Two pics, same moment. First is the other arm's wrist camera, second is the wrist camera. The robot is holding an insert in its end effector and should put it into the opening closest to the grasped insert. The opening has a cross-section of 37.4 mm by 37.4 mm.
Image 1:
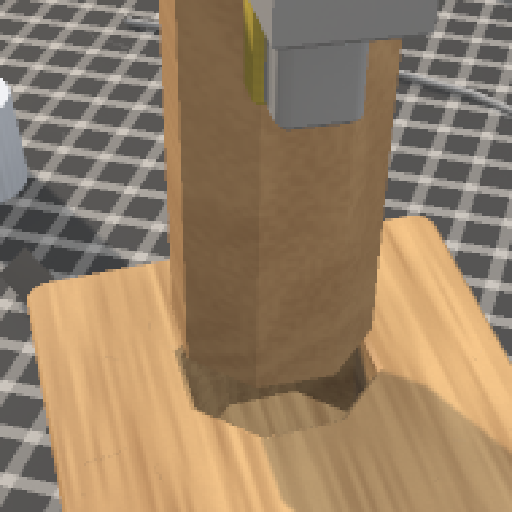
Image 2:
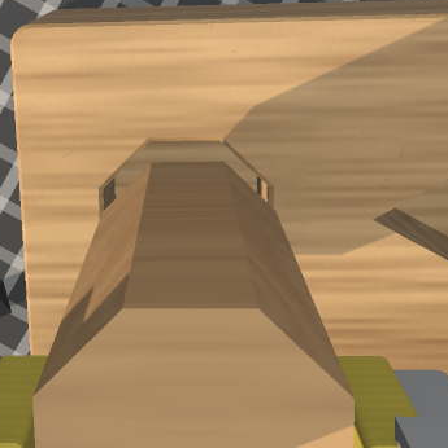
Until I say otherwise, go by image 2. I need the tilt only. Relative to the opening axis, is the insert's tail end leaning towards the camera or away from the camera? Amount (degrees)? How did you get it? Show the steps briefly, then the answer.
Tip at (188, 245)
50 mm back along its center line: (190, 344)
If it were straight, that would be at (191, 363)
The difference has a component of 18.5 px towards the camera
At about 5.96 px/mm, that's 18.5 / 5.96 = 3.1 mm
Its tail end leans asin(3.1 / 50) = 4° that way, so its tip points away from the camera
Final answer: Towards, 4 deg

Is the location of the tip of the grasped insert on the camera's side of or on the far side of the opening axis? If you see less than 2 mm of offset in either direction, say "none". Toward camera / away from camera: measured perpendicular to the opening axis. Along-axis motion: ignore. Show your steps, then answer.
Image 2: tip at (188, 245), opening at (186, 221)
Image 1: tip at (271, 317), opening at (277, 360)
Let g be the gap along the axis, d the offset away from image 2's camera, and s the offset to the right in image 2
s ≈ 0.6 mm
In image 2 it looks 5.1 mm out along the axis: 0.33 g + 0.94 d = 5.1
In image 1 it looks 8.4 mm out along the axis: 0.71 g - 0.15 d - 0.69 s = 8.4
Solving: g = 12.6 mm, d = 1.0 mm
Final answer: none

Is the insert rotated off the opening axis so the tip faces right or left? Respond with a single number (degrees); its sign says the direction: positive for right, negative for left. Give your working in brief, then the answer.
Tip at (188, 245)
50 mm back along its center line: (190, 344)
If it were straight, that would be at (191, 363)
The difference has a component of 0.2 px left
At about 6.56 px/mm, that's 0.2 / 6.56 = 0.0 mm
Its tail end leans asin(0.0 / 50) = 0° that way
Final answer: 0
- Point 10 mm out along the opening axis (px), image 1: (276, 324)
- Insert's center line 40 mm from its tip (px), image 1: (276, 146)
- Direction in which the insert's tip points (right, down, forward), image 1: [-0.07, 0.73, 0.68]
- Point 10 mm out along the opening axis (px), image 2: (186, 236)
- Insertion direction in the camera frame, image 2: [0.06, -0.23, 0.97]
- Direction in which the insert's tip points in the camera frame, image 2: [0.06, -0.17, 0.98]
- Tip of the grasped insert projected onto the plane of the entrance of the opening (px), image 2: (188, 225)
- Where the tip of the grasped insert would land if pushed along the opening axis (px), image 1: (273, 363)
